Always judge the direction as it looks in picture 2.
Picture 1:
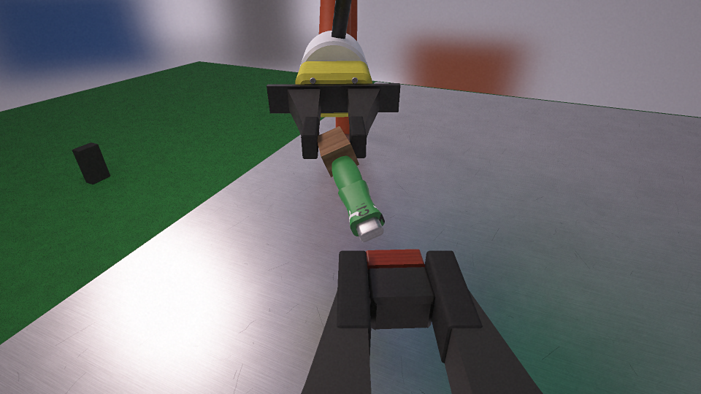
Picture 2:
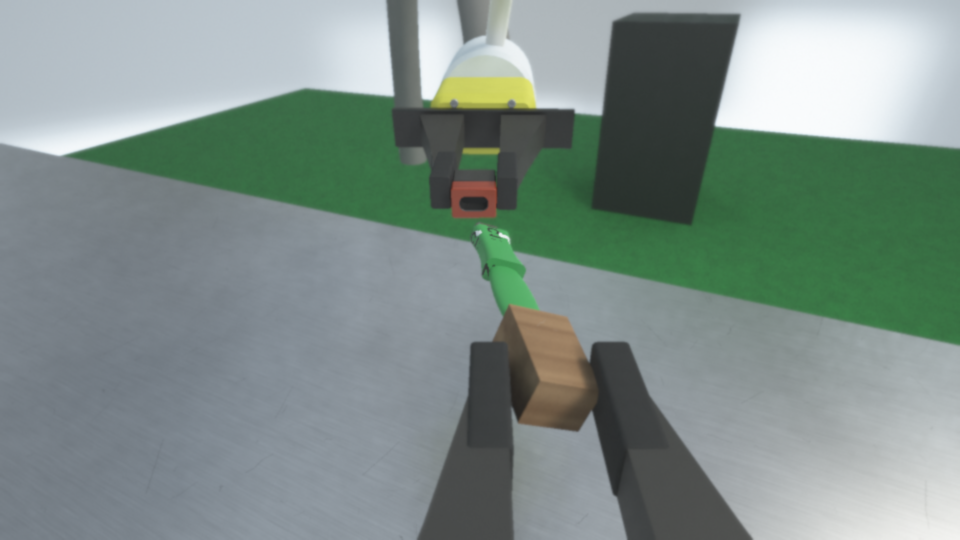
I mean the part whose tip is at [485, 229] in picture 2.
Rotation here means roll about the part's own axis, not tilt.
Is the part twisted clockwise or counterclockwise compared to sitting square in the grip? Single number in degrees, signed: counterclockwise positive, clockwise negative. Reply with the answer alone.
-21

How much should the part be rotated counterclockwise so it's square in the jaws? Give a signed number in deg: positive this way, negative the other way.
21
